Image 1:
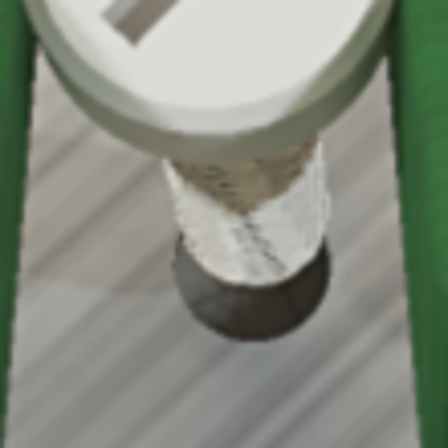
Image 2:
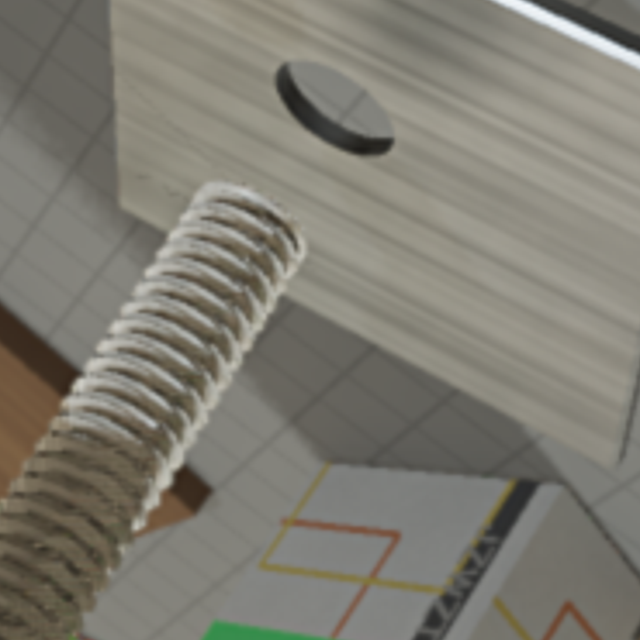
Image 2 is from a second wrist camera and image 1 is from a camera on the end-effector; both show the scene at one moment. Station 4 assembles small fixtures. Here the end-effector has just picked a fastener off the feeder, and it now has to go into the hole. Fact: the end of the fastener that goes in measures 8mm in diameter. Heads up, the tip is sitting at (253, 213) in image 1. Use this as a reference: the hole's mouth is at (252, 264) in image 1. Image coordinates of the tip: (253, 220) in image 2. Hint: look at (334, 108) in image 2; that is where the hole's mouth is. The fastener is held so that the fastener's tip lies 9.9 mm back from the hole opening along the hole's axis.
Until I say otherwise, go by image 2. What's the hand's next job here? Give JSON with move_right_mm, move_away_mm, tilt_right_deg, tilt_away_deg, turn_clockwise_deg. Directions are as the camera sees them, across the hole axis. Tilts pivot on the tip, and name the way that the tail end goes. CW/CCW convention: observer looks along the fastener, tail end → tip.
{"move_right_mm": 0.0, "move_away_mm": -0.1, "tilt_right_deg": -4, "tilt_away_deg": 3, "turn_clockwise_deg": 0}
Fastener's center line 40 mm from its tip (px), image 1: (221, 18)
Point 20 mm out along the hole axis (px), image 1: (253, 158)
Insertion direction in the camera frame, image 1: [0.01, 0.44, 0.90]
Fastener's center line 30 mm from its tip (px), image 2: (14, 606)
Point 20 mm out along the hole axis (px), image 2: (166, 340)
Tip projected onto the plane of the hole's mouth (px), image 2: (333, 109)
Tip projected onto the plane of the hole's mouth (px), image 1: (252, 263)
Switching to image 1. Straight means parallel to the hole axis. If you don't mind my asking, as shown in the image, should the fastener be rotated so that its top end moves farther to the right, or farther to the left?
Its top end should move 2° farther to the right.
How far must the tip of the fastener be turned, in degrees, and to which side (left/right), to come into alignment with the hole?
2 degrees, left
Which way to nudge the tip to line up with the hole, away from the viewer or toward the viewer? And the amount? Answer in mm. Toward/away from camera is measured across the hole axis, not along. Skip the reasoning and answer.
0 mm
